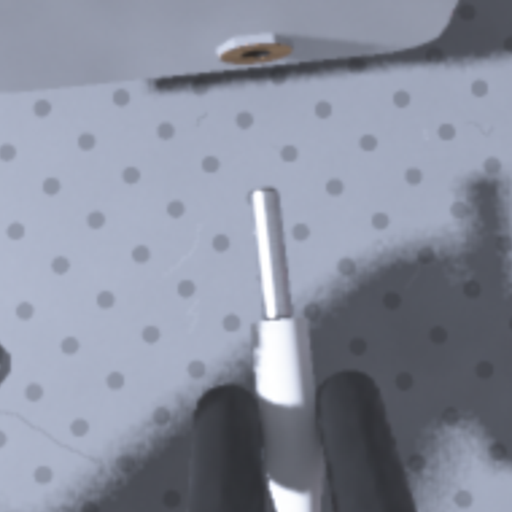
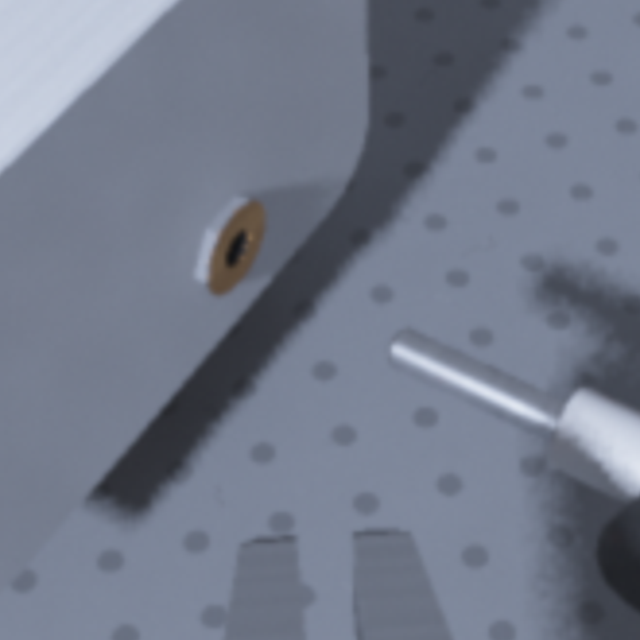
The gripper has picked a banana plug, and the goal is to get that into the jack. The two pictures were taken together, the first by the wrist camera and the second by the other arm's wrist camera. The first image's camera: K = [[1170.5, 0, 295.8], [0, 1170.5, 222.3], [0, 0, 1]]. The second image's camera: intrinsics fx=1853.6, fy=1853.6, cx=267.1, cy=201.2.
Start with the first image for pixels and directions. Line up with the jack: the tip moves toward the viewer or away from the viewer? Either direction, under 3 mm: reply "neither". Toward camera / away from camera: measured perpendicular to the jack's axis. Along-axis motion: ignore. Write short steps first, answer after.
The first image: tip at x=264, y=189, jack at x=255, y=53
The second image: tip at x=394, y=344, jack at x=236, y=248
Let g be the gap along the axis, d the offset away from the first image's camera, and s the offset to the right in the first image
s ≈ -0.9 mm
In the first image it looks 18.2 mm out along the axis: 0.96 g + 0.26 d = 18.2
In the second image it looks 1.9 mm across the axis (down is positive): 0.57 d - 0.82 s = 1.9
Solving: g = 18.4 mm, d = 2.0 mm
=> neither

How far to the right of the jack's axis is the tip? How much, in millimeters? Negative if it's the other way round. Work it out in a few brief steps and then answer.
Tip at x=264, y=189, jack at x=255, y=53
Gap along the axis ≈ 18.3 mm
Pushed straight in, it lands at x=249, y=58
Its miss has a component of 6.6 px to the left
Scale that way ≈ 7.31 px/mm
Offset = 6.6 / 7.31 = 0.9 mm
=> -0.9

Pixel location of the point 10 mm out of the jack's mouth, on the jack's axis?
x=263, y=125

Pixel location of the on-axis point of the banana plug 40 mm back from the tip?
x=296, y=487

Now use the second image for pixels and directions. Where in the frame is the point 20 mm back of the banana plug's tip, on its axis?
x=588, y=436

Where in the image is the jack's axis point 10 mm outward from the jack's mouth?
x=323, y=289

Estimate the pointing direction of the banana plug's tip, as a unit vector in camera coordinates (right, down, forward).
[-0.83, -0.37, 0.42]

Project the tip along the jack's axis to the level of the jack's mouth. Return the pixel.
x=233, y=268
